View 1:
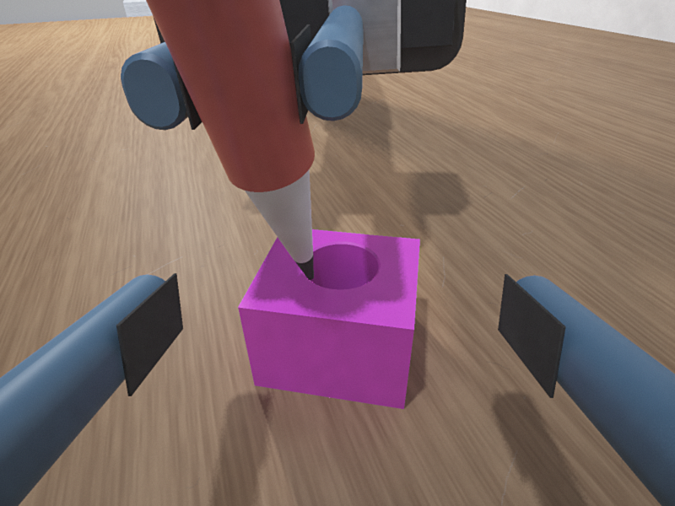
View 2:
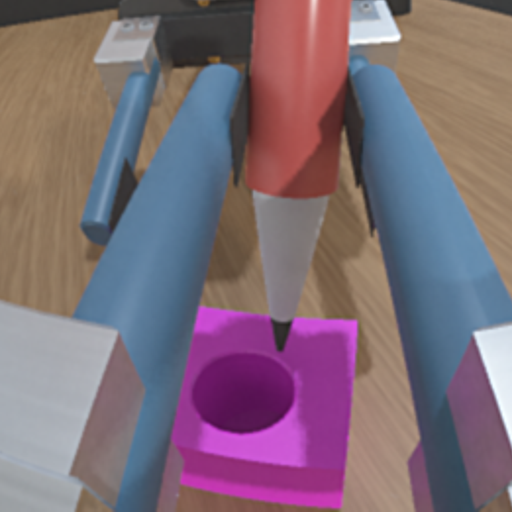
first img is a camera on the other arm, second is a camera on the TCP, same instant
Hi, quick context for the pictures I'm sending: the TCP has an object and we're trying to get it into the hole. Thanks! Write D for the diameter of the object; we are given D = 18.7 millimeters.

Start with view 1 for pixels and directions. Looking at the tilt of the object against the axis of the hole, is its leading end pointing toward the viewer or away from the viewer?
away
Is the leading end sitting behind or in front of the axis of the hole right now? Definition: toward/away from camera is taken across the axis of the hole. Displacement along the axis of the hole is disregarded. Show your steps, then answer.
View 1: leading end at (310, 277), hole at (340, 263)
View 2: leading end at (279, 349), hole at (242, 390)
Let g be the gap along the axis, d the offset away from view 1's camera, and s the offset to the right in view 1
s ≈ -9.1 mm
In view 1 it looks -3.7 mm out along the axis: 0.8 g + 0.61 d + 0.03 s = -3.7
In view 2 it looks 7.6 mm out along the axis: 0.51 g - 0.84 d + 0.18 s = 7.6
Solving: g = 2.8 mm, d = -9.3 mm
So: in front
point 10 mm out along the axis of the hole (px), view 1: (340, 236)
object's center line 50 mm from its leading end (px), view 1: (260, 130)
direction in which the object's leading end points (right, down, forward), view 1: [0.15, 0.61, 0.78]
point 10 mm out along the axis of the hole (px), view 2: (236, 367)
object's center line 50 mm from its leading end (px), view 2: (293, 148)
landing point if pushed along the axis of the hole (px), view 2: (280, 355)
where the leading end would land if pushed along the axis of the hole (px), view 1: (311, 284)
